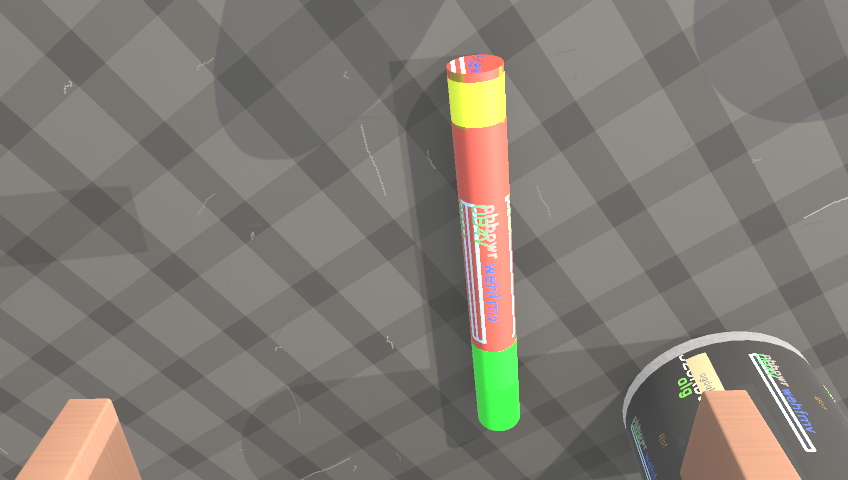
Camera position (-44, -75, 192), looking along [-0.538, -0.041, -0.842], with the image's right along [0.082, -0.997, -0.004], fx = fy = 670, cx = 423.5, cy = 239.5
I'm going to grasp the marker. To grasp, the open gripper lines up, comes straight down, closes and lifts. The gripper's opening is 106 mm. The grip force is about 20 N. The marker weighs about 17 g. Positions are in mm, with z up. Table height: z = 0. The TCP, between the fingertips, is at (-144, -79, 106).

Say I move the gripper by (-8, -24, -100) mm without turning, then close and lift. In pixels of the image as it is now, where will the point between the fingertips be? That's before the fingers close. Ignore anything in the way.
(486, 212)

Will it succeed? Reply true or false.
true

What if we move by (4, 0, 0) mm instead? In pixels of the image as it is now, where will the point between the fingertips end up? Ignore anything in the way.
(408, 422)

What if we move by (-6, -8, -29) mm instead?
(443, 358)

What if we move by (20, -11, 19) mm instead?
(484, 449)

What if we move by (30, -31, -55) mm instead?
(551, 174)

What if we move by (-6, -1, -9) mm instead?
(409, 423)
